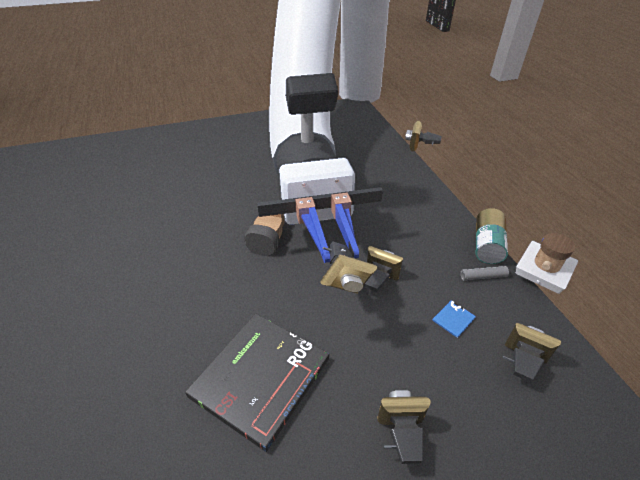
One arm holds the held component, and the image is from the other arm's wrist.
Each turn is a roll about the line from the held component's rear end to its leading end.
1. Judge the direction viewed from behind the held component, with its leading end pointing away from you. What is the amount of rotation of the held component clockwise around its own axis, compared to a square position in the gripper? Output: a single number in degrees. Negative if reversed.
-30
